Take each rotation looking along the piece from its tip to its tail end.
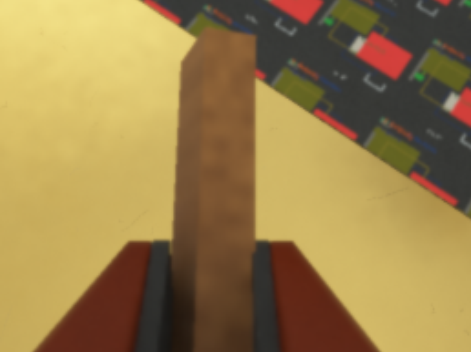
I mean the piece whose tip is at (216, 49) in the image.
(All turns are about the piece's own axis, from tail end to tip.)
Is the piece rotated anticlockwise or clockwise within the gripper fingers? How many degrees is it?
Anticlockwise, 19°
